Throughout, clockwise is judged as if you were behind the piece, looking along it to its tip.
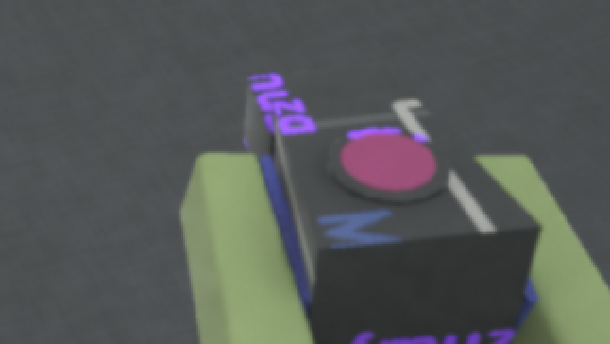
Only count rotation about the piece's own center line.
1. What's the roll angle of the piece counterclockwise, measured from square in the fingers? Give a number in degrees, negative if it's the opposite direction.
8.8
